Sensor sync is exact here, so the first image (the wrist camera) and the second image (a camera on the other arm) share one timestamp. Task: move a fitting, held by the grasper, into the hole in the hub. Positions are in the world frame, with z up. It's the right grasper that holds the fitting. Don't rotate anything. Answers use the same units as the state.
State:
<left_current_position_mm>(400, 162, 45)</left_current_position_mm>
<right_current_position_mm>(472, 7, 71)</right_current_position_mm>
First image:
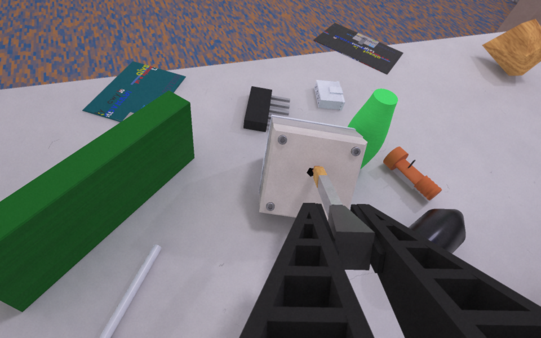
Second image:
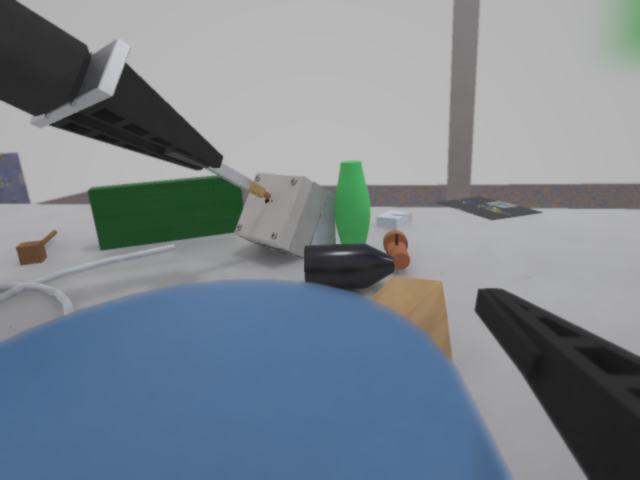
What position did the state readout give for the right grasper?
(472, 7, 71)
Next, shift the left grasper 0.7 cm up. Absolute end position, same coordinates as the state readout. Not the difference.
(400, 162, 52)
